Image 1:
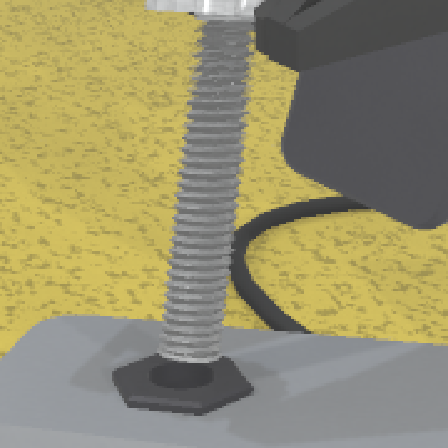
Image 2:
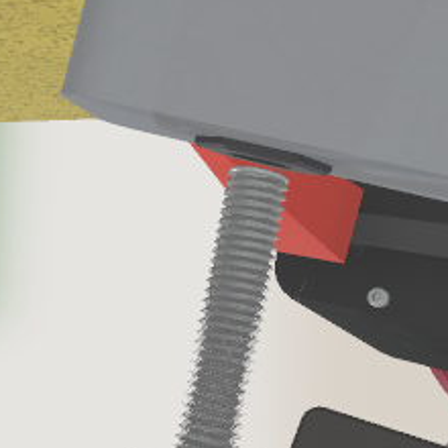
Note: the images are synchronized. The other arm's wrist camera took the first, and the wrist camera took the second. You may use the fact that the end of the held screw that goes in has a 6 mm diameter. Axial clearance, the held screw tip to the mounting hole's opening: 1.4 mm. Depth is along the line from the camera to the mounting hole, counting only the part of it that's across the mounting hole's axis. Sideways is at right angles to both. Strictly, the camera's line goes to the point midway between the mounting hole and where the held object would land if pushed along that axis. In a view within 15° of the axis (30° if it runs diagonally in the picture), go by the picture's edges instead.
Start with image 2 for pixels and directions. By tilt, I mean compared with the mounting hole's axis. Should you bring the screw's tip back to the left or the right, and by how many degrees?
The right, 3°
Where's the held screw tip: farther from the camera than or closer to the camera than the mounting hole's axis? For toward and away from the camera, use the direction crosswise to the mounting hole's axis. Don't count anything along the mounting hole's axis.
closer
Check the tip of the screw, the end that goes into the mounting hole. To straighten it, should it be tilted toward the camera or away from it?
Toward the camera
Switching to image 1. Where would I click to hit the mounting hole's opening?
(181, 375)
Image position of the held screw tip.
(188, 355)
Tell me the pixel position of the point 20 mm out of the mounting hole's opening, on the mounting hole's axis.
(184, 163)
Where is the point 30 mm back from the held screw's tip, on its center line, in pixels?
(228, 19)
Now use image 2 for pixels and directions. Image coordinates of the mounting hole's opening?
(259, 160)
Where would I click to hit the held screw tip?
(258, 173)
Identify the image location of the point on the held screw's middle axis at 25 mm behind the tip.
(210, 423)
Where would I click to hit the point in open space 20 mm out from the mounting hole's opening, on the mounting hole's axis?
(212, 349)
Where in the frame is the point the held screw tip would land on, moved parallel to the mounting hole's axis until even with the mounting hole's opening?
(262, 160)
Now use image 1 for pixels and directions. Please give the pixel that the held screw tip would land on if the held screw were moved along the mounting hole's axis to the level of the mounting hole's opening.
(188, 369)
